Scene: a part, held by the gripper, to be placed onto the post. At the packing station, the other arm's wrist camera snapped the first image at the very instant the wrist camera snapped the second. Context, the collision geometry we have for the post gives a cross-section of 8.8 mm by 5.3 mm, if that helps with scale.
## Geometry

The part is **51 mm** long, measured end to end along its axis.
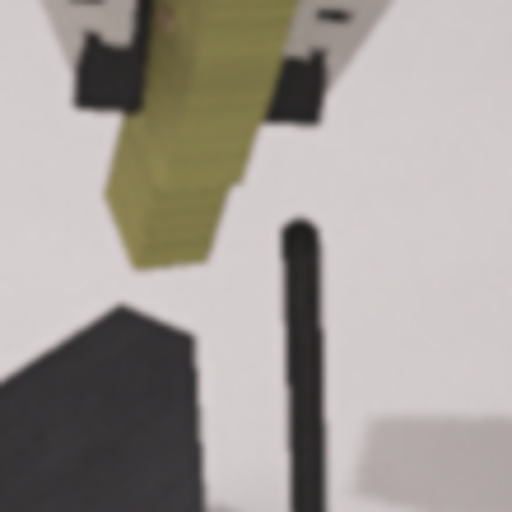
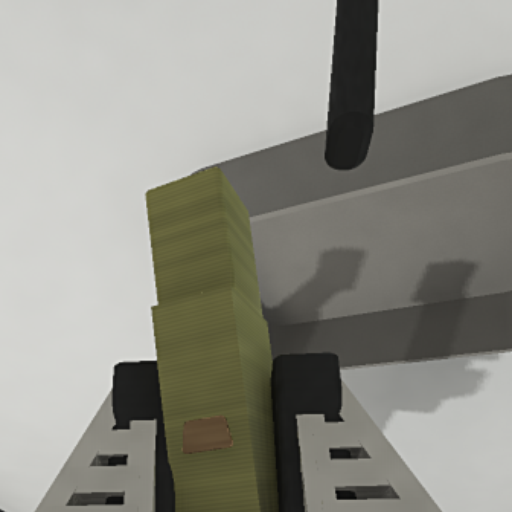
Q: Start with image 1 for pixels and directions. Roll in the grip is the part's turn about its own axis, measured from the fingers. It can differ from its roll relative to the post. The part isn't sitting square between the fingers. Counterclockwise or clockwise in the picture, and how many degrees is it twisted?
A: Counterclockwise, 17.9°
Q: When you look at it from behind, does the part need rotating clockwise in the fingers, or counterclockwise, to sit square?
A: clockwise
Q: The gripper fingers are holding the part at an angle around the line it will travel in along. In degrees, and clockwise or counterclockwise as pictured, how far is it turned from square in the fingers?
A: 17.9 degrees, counterclockwise
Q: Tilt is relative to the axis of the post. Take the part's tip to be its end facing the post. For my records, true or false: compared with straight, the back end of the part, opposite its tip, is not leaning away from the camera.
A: True
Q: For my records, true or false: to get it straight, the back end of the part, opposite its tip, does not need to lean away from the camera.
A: False
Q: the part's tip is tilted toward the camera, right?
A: no
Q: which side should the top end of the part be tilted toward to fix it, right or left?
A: left
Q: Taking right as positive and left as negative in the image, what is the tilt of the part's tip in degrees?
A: -14.0°
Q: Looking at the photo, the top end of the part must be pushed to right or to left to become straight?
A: left
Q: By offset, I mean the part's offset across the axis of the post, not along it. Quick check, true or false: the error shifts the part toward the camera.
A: True
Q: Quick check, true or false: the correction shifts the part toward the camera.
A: False
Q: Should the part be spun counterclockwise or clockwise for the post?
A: Clockwise
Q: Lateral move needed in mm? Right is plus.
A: 18 mm
